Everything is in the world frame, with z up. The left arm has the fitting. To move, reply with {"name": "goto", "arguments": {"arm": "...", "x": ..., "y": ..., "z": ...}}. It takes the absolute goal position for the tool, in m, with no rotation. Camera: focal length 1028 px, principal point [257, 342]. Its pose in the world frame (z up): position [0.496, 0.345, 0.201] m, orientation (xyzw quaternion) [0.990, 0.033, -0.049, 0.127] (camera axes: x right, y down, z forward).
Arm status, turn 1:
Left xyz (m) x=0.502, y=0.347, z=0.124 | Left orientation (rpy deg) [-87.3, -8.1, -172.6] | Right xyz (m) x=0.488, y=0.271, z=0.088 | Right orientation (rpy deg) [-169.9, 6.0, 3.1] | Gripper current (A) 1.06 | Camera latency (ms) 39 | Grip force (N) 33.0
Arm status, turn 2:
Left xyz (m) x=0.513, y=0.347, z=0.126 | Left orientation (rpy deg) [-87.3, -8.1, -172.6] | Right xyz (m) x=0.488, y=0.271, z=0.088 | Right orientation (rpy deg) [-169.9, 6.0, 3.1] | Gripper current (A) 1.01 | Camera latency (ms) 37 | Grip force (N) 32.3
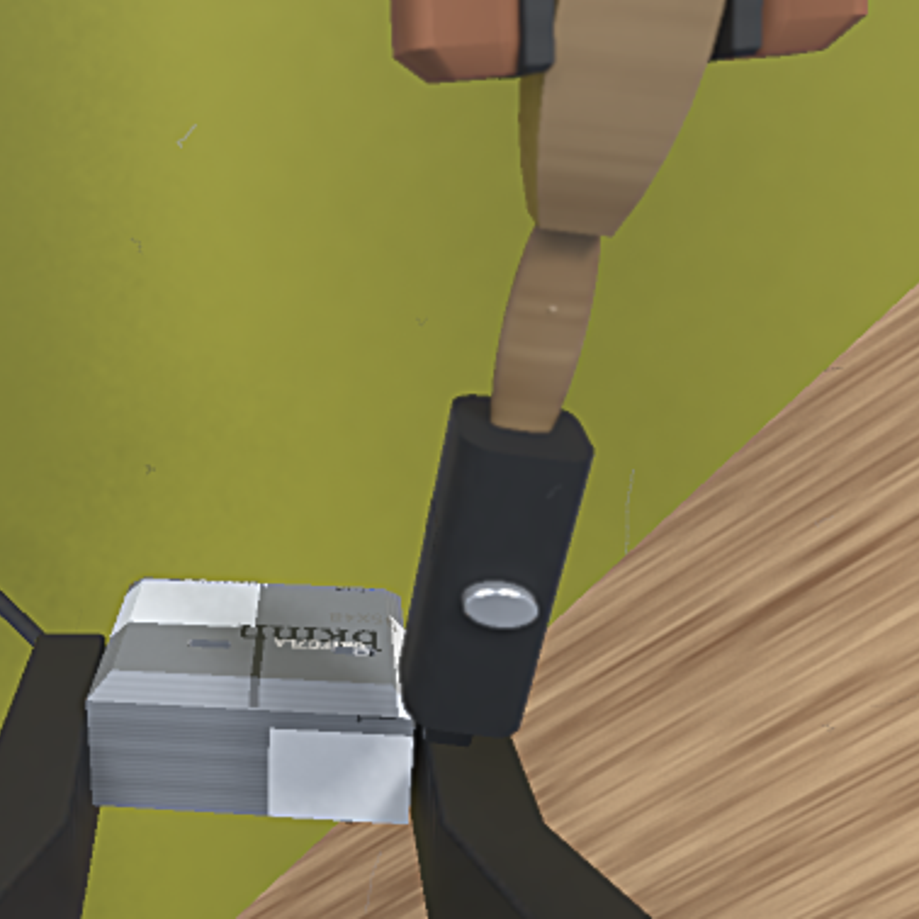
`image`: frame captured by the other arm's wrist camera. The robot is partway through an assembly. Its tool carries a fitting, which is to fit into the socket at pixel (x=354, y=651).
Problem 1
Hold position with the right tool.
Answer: {"name": "goto", "arguments": {"arm": "right", "x": 0.488, "y": 0.271, "z": 0.088}}
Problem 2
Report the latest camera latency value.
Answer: 37 ms
